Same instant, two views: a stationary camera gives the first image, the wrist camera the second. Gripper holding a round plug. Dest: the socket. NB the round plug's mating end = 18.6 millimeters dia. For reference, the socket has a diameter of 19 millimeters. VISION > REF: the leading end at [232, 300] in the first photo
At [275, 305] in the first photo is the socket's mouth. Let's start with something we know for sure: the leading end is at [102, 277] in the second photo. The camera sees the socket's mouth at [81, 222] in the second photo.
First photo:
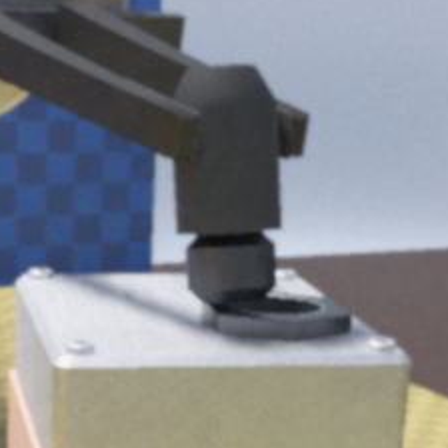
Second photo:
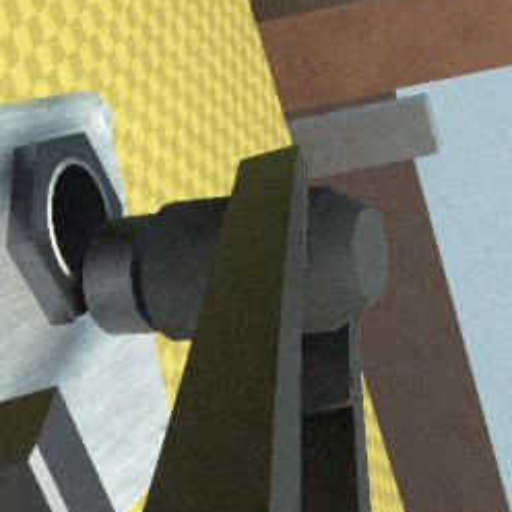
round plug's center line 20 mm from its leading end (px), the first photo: [228, 202]
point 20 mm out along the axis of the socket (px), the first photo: [281, 209]
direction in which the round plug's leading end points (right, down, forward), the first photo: [0.06, 0.99, 0.14]
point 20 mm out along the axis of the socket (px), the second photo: [198, 199]
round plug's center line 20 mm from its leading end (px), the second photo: [212, 267]
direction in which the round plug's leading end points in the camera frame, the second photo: [-0.95, 0.13, 0.28]
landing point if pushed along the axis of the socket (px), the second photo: [95, 278]
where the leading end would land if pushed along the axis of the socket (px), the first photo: [232, 306]
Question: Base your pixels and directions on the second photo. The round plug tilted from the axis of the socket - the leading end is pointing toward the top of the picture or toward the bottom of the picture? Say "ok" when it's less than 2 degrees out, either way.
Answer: up
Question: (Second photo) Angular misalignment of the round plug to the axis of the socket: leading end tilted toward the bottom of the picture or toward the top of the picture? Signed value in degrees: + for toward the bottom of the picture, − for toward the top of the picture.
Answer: -5
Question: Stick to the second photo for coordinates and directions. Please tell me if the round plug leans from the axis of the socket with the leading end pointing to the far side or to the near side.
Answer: far side
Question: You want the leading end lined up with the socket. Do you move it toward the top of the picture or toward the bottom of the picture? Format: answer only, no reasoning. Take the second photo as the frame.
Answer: up
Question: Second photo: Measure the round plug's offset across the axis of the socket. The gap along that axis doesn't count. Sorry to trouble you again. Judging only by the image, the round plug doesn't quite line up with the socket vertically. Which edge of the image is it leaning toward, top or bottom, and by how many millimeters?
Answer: Bottom, 9 mm
